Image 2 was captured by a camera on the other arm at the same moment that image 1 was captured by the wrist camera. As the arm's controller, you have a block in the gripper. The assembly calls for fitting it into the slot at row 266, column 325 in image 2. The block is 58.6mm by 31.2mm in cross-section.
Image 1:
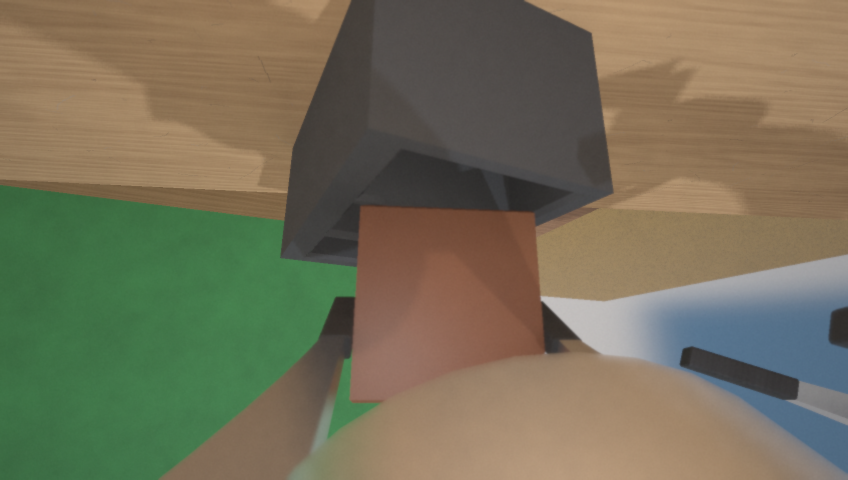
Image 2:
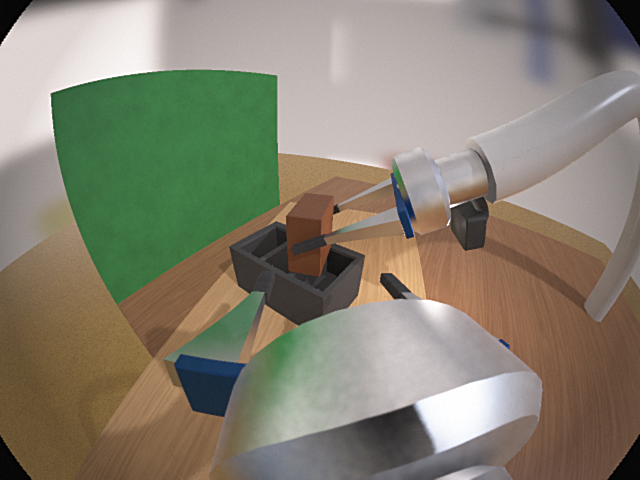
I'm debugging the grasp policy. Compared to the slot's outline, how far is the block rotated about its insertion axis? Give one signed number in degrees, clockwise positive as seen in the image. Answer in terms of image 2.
-22°
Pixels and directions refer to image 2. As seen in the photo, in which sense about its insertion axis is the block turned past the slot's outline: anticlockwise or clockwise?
anticlockwise
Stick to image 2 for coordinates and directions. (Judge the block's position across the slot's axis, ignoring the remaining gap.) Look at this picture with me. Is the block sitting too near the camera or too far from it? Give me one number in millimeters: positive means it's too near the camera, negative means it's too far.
-10.0 mm
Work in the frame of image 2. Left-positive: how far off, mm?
14.6 mm
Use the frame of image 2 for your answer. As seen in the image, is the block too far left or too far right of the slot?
Too far left
